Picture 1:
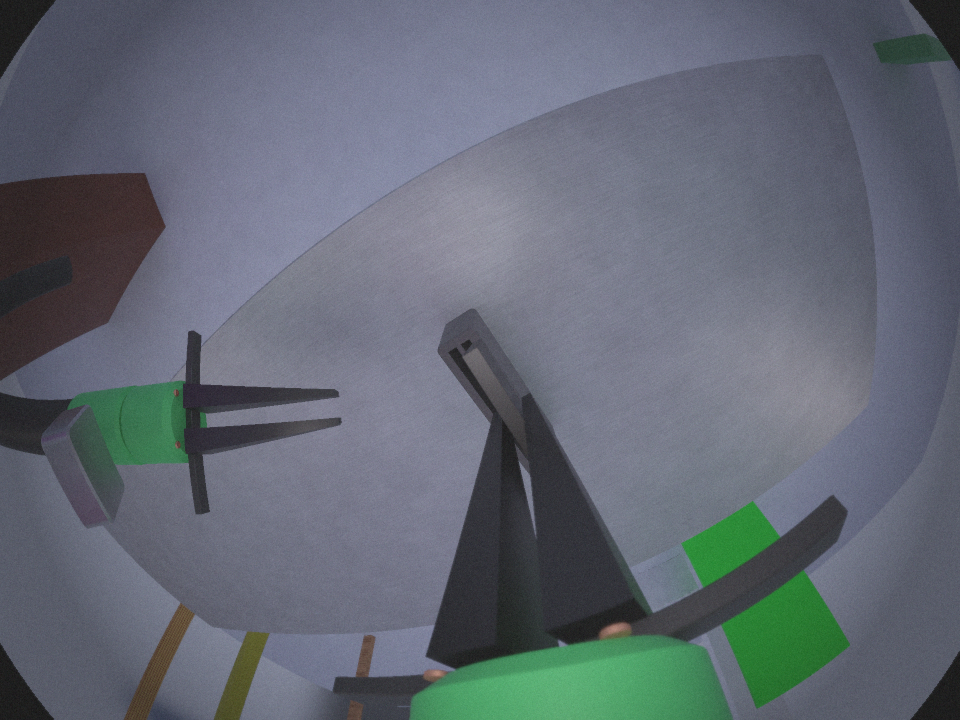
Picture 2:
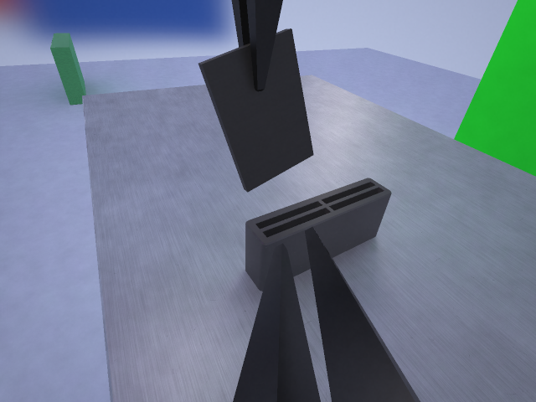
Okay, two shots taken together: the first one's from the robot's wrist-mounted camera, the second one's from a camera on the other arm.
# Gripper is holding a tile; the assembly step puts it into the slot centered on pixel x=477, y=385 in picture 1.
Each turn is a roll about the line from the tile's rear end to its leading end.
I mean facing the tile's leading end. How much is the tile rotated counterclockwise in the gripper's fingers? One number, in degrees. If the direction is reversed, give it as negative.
-1

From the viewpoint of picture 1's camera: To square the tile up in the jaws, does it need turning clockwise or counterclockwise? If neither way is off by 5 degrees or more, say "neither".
neither
